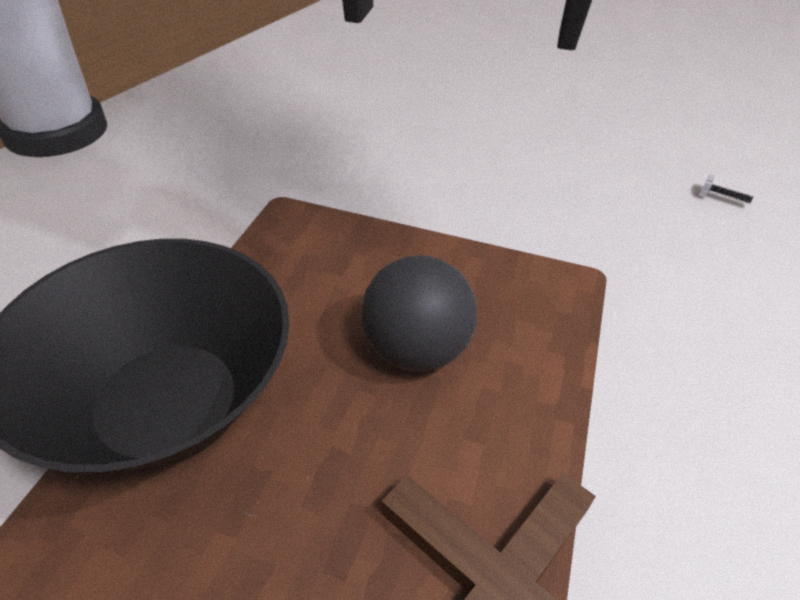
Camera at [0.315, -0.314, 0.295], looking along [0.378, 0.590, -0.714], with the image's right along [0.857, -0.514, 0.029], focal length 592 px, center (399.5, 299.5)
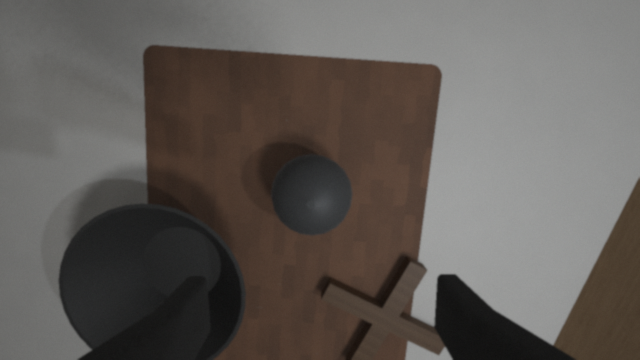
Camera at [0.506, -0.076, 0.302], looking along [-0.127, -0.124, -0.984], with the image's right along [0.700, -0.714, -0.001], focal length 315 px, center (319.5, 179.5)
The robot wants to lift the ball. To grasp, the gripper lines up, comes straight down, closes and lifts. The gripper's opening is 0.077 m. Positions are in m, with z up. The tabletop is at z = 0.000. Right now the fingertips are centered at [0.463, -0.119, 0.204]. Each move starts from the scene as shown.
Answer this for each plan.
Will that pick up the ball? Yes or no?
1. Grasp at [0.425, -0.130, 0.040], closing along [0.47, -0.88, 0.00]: No
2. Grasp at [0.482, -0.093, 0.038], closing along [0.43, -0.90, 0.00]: No
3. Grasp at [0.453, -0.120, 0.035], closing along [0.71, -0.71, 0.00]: Yes
